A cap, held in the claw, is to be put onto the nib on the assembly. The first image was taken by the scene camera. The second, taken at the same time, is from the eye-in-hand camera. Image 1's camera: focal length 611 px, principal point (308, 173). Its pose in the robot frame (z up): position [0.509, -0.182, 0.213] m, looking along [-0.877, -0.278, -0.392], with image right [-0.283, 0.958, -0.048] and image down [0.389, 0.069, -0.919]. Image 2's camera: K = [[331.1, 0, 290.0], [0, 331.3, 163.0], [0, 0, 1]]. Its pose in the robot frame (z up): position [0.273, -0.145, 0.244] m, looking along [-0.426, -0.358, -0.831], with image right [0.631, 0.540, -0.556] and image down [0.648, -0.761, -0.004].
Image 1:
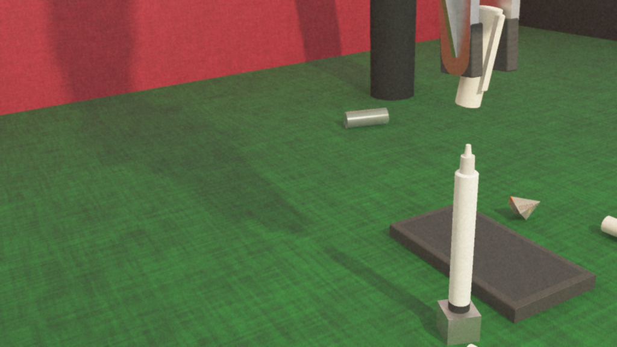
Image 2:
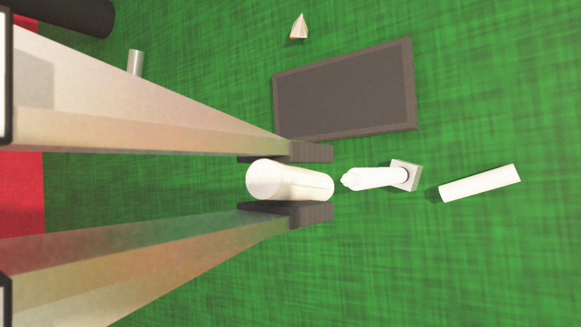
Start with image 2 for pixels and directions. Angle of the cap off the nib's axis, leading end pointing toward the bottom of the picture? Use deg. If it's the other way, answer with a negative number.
6
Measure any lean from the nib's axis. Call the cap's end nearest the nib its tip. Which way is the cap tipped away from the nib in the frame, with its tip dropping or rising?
dropping
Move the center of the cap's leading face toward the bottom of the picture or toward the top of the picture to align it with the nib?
Up
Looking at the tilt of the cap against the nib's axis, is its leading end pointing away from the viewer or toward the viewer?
Away
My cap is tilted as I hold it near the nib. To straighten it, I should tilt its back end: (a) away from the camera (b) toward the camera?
a
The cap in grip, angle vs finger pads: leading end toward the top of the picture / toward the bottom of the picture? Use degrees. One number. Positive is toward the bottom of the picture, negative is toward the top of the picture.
6
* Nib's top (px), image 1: (468, 144)
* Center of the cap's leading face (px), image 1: (467, 104)
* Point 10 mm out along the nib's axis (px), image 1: (469, 124)
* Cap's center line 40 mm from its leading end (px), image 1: (487, 16)
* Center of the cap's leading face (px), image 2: (320, 187)
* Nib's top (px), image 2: (342, 180)
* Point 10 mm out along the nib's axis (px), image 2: (332, 181)
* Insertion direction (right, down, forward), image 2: [0.56, 0.00, 0.83]
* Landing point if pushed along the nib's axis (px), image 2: (342, 184)
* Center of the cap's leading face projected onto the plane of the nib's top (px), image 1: (465, 145)
